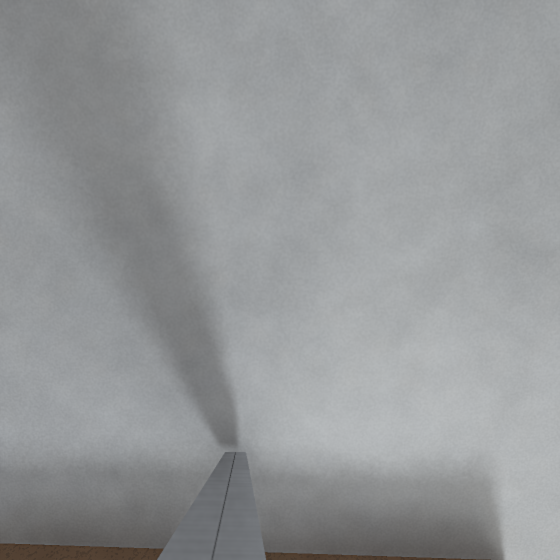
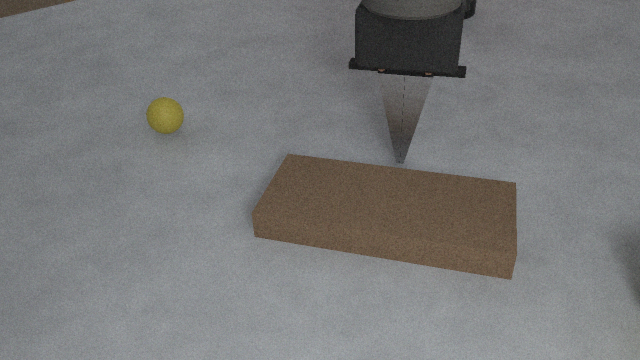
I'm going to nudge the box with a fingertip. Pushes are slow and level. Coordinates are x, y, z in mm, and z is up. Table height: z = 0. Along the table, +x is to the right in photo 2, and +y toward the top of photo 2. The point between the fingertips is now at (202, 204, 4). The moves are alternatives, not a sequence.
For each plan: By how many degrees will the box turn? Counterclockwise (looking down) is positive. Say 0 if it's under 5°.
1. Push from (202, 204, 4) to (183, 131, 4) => 0
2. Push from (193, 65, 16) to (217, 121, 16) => 24
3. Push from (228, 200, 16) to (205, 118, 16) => -25
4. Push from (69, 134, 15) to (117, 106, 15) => 11
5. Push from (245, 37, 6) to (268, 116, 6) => 24
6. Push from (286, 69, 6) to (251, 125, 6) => 11
